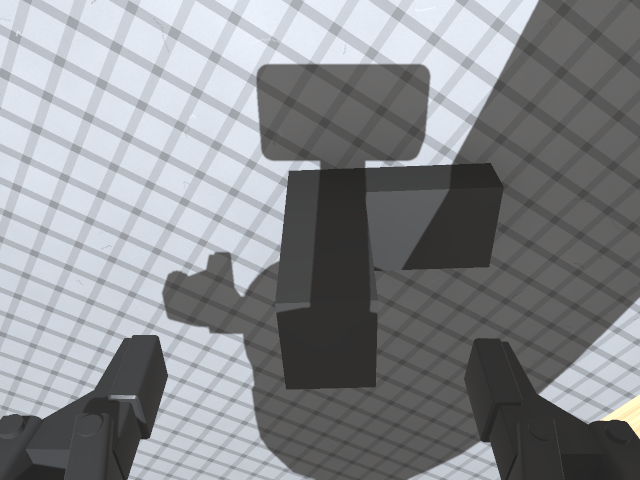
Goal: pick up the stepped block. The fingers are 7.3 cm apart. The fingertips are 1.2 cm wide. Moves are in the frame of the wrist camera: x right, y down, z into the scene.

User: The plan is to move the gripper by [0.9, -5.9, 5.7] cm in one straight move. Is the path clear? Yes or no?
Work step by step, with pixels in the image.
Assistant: Path of the gripper's tip: [316, 357] to [342, 150]
Height above the table: 8.8 cm to 0.7 cm
After 6.5 cm, the body of the gripper hits the stepped block at [378, 300].
Answer: No

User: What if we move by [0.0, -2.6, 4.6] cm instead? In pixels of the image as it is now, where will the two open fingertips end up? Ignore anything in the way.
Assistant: [205, 246] and [429, 248]

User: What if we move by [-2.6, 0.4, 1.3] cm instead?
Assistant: [82, 359] and [357, 362]
